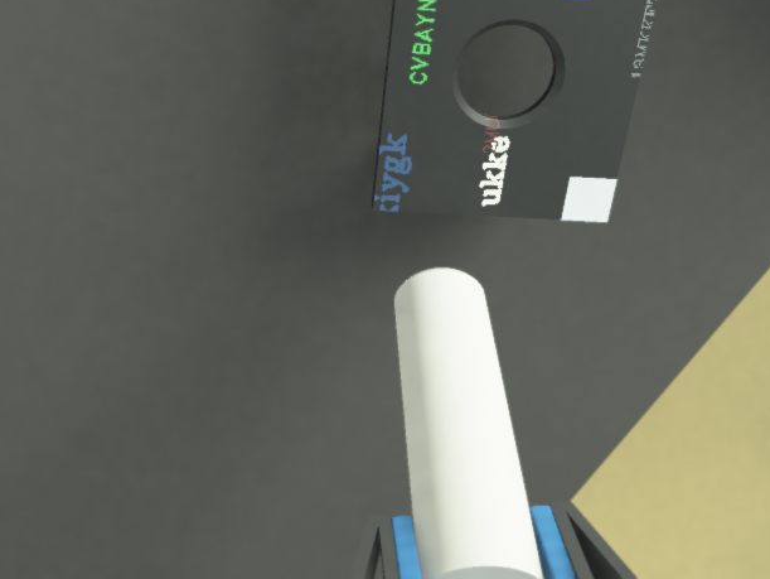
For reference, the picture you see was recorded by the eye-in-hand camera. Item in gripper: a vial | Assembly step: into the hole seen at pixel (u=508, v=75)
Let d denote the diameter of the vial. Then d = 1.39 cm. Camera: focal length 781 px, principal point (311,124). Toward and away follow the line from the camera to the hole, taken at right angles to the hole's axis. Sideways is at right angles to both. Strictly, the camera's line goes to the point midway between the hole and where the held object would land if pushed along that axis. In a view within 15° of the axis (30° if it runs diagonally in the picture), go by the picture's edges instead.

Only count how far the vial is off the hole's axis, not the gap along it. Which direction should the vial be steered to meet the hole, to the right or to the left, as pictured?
It should be steered to the right.
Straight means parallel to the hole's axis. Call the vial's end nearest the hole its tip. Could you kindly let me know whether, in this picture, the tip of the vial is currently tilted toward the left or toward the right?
The tip is tilted toward the right.
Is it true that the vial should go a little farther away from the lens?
No
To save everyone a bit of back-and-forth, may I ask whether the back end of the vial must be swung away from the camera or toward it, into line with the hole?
Toward
